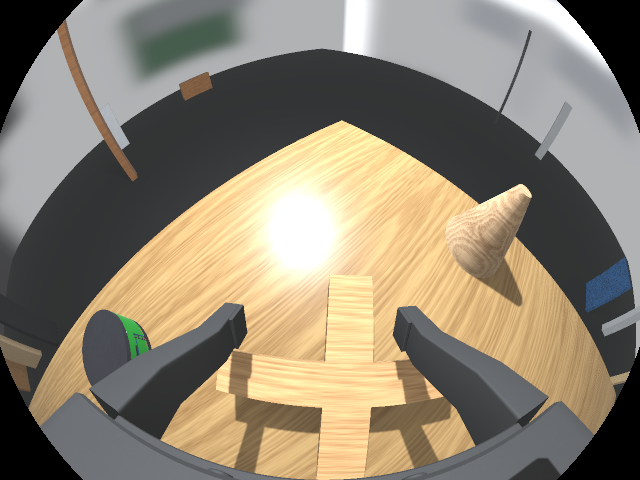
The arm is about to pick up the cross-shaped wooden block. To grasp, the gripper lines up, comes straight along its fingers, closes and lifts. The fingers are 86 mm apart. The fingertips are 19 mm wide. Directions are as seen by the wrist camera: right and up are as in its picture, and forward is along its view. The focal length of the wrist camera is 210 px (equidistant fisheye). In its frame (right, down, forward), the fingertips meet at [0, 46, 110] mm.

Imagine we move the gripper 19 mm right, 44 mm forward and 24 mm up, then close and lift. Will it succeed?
Yes

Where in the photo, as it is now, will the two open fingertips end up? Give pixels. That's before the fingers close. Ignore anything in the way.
[288, 268] and [400, 269]

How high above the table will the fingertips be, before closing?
22 mm

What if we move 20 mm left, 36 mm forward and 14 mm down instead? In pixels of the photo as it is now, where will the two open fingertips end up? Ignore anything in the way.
[238, 316] and [350, 322]

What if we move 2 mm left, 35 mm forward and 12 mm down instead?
[260, 317] and [375, 319]

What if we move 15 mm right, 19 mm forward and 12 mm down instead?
[277, 326] and [404, 325]

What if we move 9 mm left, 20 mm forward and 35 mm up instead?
[240, 255] and [374, 258]

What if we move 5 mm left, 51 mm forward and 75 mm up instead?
[259, 203] and [368, 204]

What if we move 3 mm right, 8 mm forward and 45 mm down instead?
[261, 374] and [387, 375]

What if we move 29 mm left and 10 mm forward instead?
[211, 309] and [344, 318]
